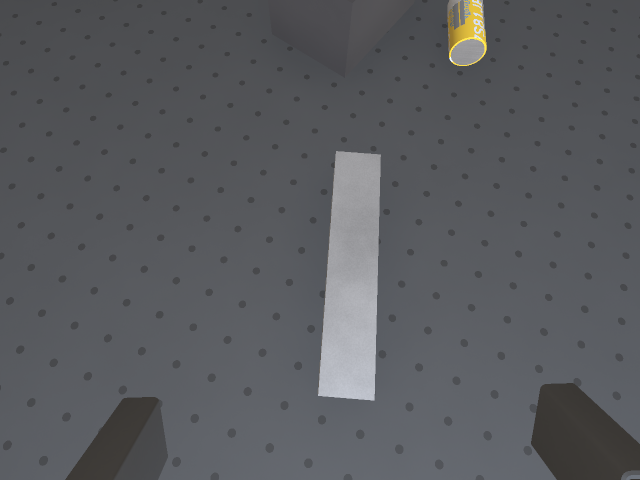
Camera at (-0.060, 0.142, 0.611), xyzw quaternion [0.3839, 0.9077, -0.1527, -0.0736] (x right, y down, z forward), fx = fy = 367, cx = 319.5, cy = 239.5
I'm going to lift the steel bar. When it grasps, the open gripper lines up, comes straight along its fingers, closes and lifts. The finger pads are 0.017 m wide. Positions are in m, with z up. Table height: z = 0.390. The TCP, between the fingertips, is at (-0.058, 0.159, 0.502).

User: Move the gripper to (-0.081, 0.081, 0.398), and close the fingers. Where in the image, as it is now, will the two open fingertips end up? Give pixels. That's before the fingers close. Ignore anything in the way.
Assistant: (180, 269) and (347, 265)

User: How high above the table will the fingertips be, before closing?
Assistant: 0.008 m

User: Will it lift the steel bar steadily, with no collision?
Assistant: No

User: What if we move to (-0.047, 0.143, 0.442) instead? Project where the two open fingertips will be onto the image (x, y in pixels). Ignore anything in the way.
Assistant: (176, 397) and (411, 389)

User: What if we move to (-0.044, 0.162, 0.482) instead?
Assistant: (159, 462) and (482, 450)

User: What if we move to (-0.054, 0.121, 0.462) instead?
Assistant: (134, 346) and (390, 338)

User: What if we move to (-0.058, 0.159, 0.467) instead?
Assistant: (201, 413) and (480, 404)

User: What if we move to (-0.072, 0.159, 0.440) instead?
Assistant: (245, 380) and (472, 373)
